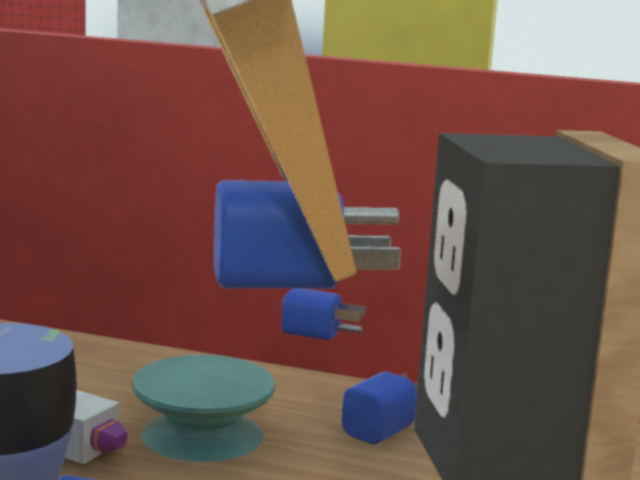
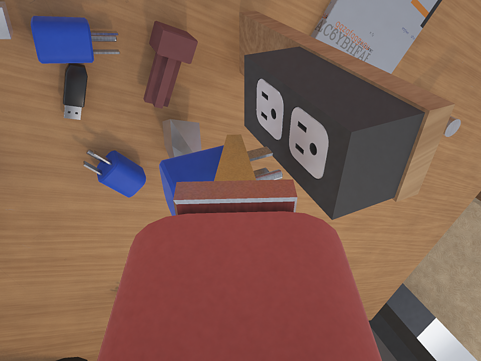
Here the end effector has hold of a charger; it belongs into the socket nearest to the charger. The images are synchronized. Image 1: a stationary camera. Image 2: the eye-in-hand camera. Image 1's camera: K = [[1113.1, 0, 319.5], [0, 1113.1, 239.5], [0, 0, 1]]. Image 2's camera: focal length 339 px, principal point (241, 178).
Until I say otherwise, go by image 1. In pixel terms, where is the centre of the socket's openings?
(449, 236)

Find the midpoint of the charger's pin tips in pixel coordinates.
(396, 235)

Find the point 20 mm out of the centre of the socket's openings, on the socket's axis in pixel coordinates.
(384, 235)

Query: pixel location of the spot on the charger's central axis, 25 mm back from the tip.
(311, 234)

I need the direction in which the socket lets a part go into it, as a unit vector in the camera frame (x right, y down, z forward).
[0.99, 0.01, 0.16]

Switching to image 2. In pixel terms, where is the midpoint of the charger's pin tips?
(274, 167)

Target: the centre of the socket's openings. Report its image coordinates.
(306, 143)

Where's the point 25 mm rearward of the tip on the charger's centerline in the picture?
(226, 180)

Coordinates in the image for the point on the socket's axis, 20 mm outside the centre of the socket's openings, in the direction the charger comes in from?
(270, 152)

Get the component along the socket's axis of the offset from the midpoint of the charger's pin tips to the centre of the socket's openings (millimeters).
18.2 mm

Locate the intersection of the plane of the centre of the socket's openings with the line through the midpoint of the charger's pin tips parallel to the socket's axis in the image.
(306, 158)

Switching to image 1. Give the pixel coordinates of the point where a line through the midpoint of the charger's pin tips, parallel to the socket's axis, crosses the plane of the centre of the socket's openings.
(456, 236)

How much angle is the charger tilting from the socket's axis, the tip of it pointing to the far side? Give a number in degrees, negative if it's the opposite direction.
0

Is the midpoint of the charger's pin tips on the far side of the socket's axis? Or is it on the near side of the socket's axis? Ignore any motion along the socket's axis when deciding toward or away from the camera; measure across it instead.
Near side

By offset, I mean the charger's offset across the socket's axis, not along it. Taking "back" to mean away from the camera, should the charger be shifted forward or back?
back

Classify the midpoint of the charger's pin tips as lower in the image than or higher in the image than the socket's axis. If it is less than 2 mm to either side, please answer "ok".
ok
